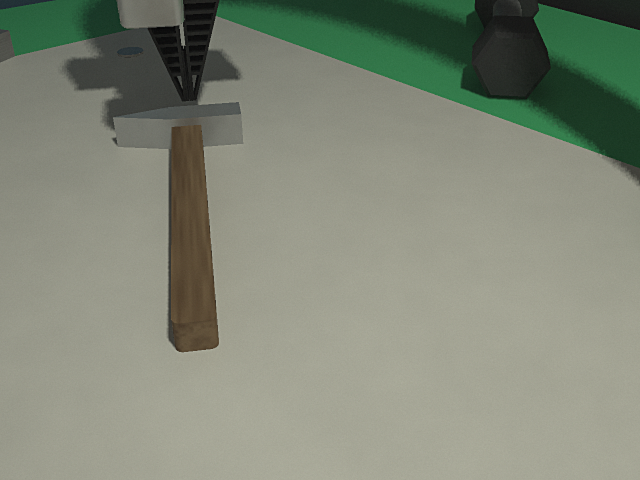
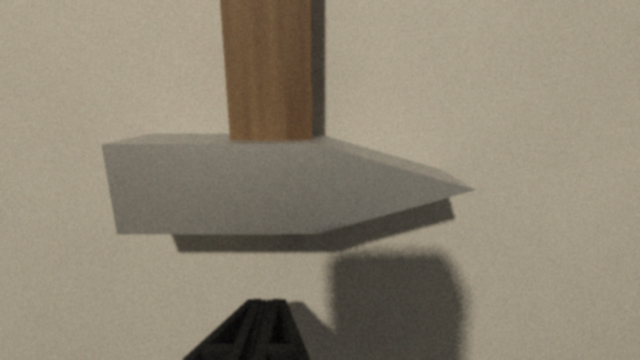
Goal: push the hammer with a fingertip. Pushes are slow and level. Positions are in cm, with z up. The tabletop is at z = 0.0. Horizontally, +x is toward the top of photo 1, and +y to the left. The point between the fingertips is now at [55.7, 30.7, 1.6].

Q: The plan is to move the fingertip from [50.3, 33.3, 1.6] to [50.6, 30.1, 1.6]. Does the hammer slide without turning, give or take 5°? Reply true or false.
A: true
